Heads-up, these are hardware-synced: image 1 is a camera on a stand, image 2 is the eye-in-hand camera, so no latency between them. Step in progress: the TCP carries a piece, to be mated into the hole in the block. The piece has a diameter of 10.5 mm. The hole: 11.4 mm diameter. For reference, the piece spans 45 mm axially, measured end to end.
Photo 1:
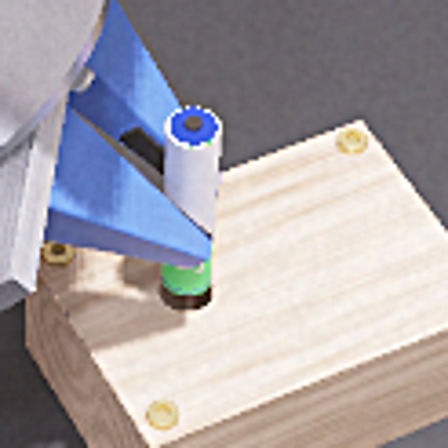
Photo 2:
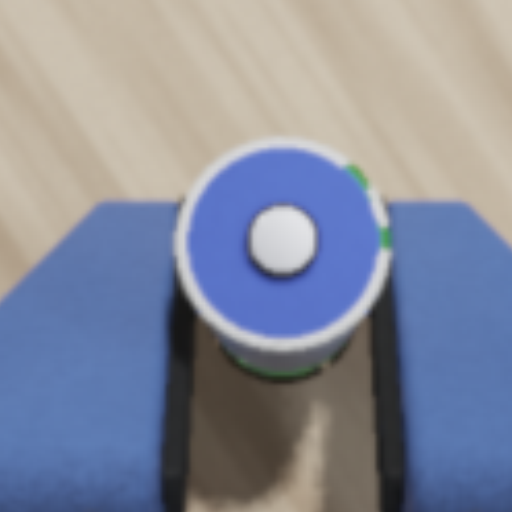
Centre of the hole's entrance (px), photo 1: (186, 290)
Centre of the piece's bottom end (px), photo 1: (186, 276)
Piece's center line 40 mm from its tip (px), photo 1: (192, 140)
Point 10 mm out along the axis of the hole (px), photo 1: (187, 258)
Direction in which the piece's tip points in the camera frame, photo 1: [-0.02, 0.56, 0.83]
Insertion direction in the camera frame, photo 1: [-0.02, 0.56, 0.83]
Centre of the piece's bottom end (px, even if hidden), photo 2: (282, 303)
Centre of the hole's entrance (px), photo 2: (282, 307)
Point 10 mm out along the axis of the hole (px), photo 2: (282, 297)
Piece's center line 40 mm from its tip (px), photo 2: (282, 250)
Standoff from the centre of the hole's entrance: 4.3 mm
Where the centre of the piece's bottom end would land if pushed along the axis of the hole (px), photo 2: (282, 307)
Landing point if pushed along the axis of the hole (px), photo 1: (186, 290)
